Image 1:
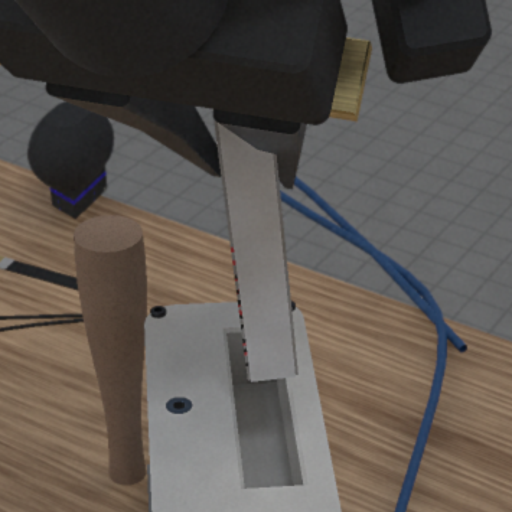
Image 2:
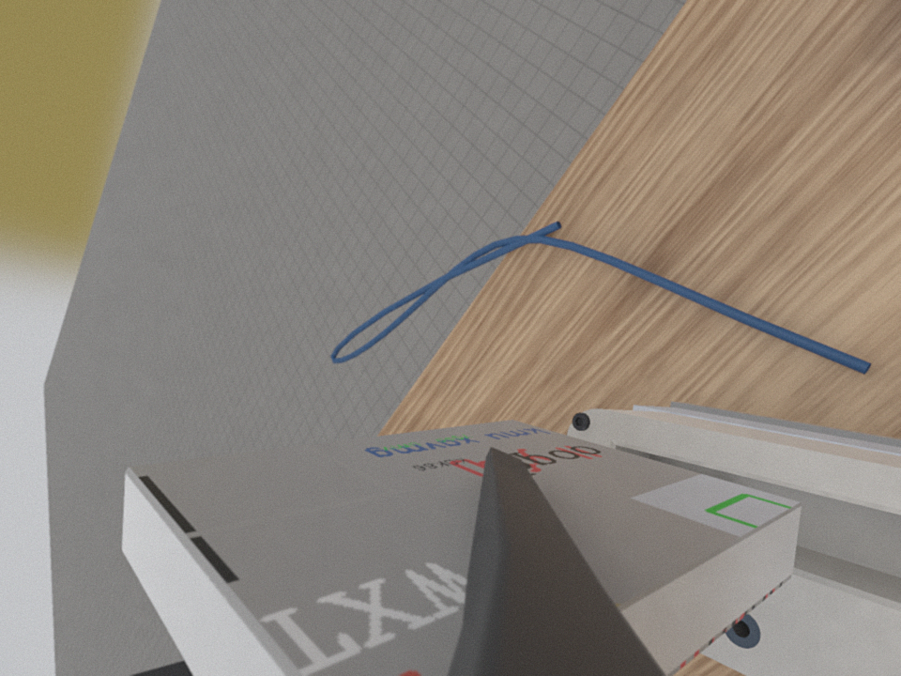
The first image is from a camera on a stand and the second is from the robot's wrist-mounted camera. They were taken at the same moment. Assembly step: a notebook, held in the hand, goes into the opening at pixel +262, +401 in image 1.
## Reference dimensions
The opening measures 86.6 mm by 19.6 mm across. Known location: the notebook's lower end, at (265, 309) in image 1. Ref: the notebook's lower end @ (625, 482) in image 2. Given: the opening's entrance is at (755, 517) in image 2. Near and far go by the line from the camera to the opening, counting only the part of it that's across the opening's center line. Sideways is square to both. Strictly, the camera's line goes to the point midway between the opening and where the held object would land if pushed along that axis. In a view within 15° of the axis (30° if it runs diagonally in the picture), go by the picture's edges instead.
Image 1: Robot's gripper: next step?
Tilt the notebook's tail end 5.8 deg right, pivoting on its leading end. Shift the notebook 28 mm to the near side. Then slide it straight in.

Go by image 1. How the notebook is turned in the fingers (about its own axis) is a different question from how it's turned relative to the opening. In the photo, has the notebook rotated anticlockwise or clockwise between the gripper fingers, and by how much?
It has rotated 19.0° anticlockwise between the fingers.

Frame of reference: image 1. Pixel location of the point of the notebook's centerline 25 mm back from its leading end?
(258, 250)

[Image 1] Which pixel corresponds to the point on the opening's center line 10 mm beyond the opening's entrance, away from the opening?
(262, 379)

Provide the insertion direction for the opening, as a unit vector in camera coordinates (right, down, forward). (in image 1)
[-0.03, 0.76, 0.65]

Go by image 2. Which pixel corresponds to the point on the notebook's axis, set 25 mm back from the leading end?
(571, 498)

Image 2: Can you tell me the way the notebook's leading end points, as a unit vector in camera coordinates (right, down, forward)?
[0.74, 0.02, 0.67]

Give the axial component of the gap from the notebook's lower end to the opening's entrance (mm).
20

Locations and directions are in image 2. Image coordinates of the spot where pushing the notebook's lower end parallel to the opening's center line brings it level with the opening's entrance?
(658, 477)

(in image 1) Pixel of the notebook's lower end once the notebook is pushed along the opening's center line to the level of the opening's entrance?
(264, 353)

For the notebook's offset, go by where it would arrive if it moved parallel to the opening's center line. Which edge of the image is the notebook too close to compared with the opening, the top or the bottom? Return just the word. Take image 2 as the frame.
top

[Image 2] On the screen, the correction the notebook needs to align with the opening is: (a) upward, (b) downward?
(b) downward

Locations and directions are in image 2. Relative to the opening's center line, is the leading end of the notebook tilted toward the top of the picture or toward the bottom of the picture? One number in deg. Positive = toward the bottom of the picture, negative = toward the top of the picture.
-4.2
